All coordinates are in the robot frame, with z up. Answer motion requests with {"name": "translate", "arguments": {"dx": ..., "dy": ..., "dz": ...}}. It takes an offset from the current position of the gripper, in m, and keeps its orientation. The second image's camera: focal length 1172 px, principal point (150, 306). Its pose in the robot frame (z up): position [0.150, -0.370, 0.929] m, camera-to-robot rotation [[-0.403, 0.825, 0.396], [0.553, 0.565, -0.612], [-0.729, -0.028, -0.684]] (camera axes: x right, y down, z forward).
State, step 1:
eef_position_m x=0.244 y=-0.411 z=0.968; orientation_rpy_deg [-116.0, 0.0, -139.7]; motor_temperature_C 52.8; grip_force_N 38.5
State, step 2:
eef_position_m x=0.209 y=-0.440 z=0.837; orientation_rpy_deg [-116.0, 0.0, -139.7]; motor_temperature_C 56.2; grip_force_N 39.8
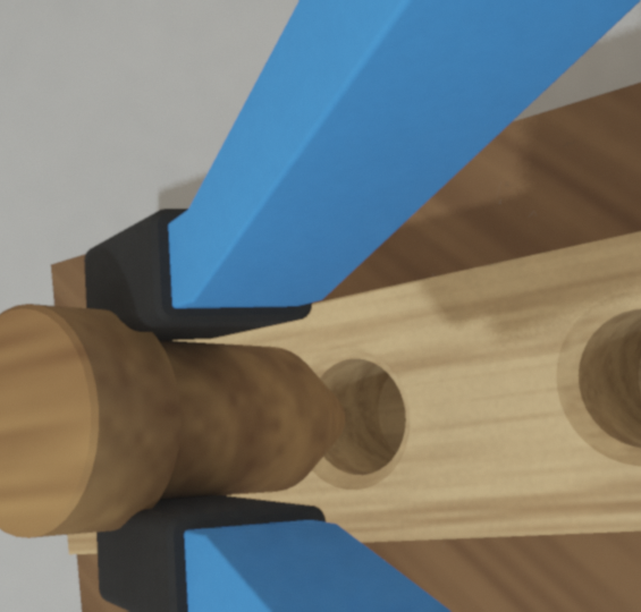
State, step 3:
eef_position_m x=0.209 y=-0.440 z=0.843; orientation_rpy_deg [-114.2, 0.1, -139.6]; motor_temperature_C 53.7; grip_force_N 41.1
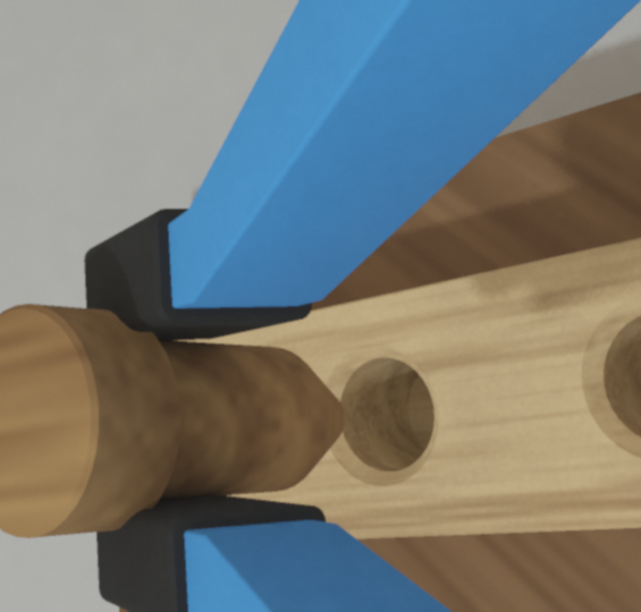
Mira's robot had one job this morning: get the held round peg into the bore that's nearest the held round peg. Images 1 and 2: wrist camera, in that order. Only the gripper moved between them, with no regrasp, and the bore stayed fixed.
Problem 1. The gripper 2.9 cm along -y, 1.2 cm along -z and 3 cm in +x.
{"name": "translate", "arguments": {"dx": 0.030, "dy": -0.029, "dz": -0.012}}
